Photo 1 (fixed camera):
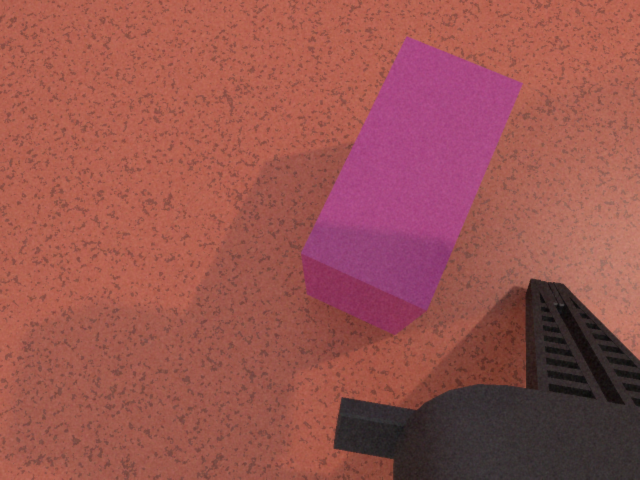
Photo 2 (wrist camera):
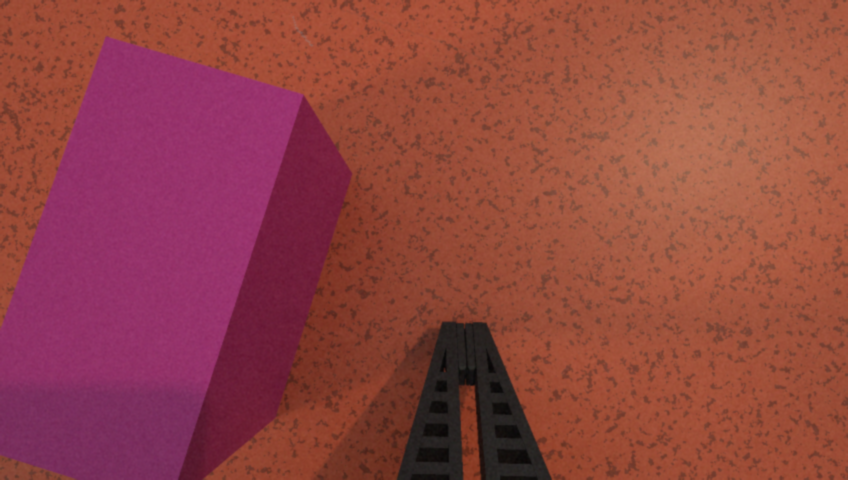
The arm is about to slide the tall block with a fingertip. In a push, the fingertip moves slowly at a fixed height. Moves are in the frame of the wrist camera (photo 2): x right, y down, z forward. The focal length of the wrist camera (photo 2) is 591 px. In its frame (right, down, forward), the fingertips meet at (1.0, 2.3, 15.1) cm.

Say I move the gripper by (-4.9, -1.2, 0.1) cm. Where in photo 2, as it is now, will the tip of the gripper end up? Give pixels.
(271, 282)

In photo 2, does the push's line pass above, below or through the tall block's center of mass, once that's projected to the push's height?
Through it

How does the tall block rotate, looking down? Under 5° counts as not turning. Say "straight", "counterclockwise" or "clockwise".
straight
